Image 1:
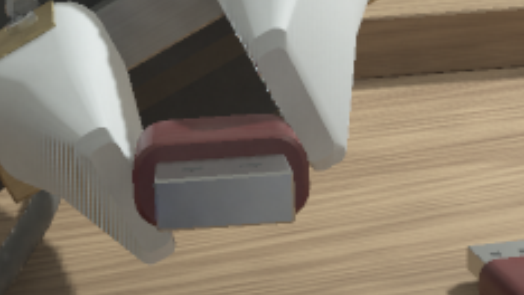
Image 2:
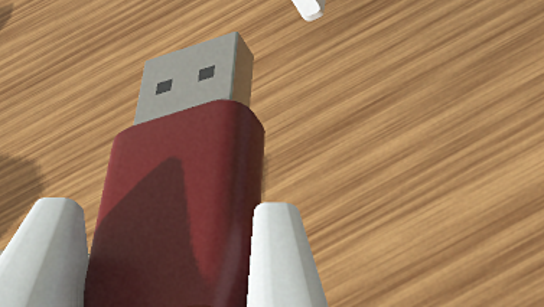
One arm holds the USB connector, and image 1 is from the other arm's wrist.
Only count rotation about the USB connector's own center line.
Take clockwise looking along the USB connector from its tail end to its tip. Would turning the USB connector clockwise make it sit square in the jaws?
Yes

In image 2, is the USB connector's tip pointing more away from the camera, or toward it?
Away

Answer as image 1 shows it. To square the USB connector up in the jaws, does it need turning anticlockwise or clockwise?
Anticlockwise
